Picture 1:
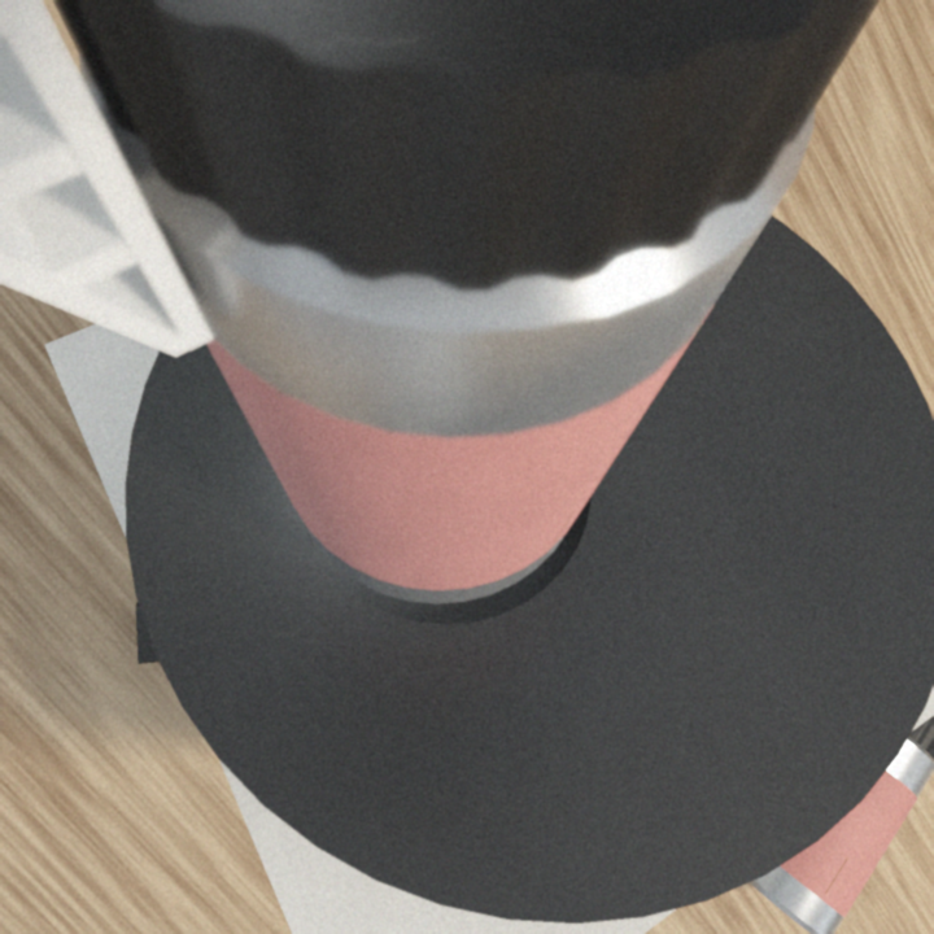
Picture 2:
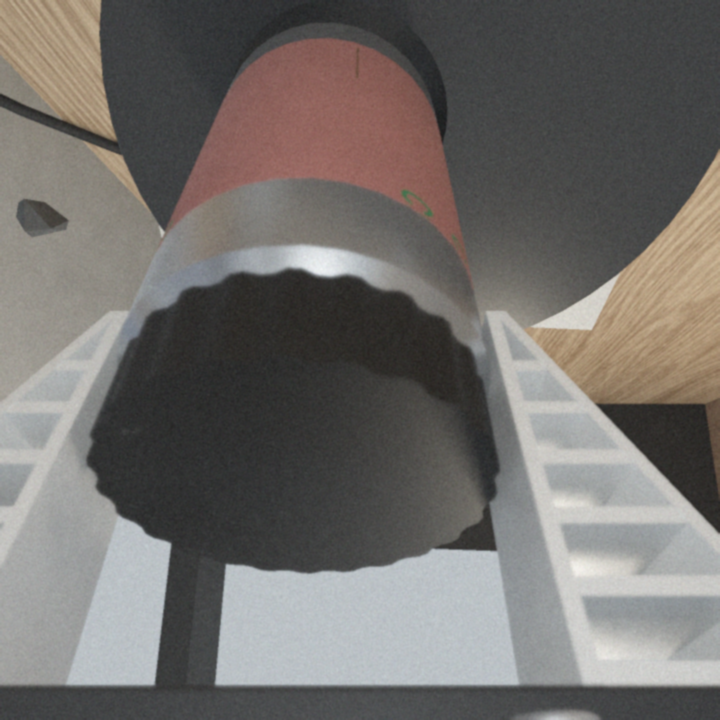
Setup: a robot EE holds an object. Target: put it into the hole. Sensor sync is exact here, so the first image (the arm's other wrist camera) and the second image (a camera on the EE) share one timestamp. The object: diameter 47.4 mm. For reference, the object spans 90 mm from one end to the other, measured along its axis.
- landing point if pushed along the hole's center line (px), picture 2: [332, 122]
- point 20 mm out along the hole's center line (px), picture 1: [450, 428]
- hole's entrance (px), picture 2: [339, 123]
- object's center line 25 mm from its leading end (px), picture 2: [325, 194]
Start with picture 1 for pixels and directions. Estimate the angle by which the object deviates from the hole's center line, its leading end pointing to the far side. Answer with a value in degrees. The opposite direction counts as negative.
0
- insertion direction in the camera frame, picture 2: [0.00, -0.72, 0.69]
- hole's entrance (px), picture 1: [446, 476]
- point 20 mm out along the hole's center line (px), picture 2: [336, 163]
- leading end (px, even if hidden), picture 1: [438, 461]
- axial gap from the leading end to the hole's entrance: 8 mm
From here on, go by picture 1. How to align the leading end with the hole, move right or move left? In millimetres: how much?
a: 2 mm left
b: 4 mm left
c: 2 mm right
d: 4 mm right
c
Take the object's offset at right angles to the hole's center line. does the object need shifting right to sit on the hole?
yes
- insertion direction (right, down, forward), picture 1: [-0.06, 0.38, 0.92]
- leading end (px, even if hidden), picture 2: [331, 137]
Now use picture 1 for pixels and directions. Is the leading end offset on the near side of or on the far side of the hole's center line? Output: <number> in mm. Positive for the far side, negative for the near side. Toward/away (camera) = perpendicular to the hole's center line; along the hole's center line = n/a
-1
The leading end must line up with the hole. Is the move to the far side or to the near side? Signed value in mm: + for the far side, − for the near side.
1
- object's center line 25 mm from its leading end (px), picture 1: [442, 390]
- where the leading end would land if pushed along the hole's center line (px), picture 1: [437, 479]
